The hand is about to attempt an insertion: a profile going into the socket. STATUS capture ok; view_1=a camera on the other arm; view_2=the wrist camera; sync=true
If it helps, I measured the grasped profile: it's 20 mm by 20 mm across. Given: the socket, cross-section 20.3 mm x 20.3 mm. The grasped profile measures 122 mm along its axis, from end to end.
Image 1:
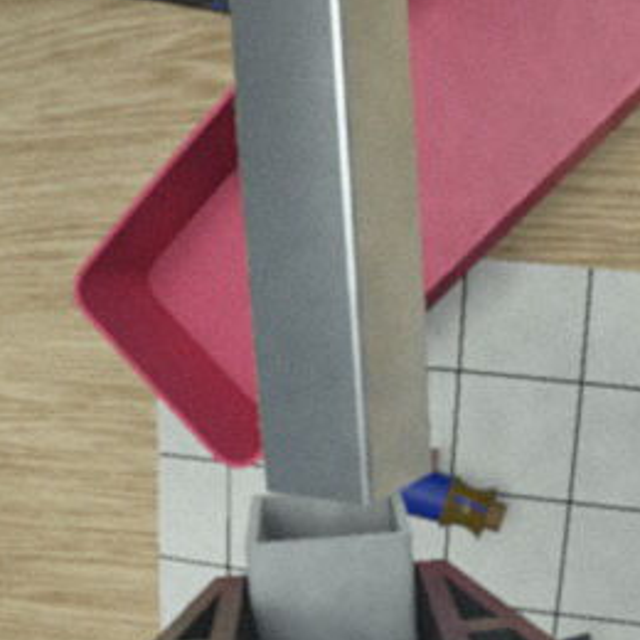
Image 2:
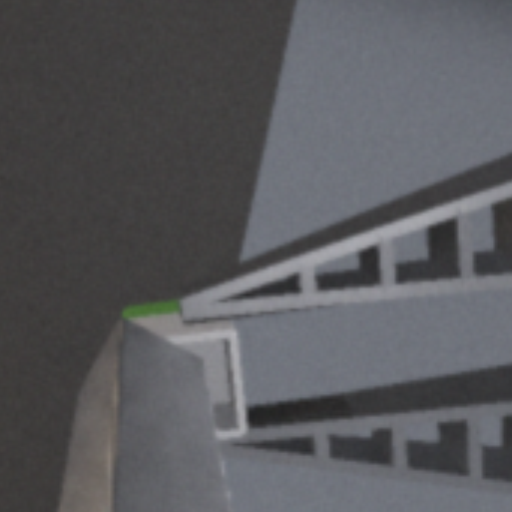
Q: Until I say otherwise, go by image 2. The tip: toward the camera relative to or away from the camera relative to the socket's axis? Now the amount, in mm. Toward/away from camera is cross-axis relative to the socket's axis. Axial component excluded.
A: toward, 4.4 mm
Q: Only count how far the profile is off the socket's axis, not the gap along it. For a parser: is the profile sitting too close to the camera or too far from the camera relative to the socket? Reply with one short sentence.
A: It is too close to the camera.
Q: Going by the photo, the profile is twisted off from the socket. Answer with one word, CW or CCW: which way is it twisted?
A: CW
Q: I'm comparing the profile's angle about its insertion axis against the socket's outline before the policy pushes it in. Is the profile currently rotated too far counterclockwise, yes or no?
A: No.
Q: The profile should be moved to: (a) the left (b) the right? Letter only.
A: b
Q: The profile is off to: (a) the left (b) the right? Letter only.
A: a
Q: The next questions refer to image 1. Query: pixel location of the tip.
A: (350, 480)
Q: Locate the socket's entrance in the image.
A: (326, 513)
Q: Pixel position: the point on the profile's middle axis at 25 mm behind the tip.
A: (339, 323)
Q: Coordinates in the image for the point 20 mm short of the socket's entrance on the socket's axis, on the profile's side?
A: (316, 383)
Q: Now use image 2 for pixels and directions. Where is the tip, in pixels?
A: (140, 378)
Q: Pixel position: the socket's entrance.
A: (186, 389)
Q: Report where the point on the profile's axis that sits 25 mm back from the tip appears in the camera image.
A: (140, 416)
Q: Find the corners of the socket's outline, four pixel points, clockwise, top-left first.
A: (132, 349), (229, 337), (239, 429), (144, 441)
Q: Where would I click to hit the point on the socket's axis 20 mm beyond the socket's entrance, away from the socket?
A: (192, 419)
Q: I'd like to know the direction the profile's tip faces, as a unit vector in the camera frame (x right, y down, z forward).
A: [-0.02, -0.33, 0.94]
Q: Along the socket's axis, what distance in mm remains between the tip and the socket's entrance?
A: 2.0 mm
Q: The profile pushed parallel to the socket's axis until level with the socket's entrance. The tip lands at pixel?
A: (140, 376)
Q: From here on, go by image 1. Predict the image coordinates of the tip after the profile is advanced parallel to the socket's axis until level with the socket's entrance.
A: (351, 492)
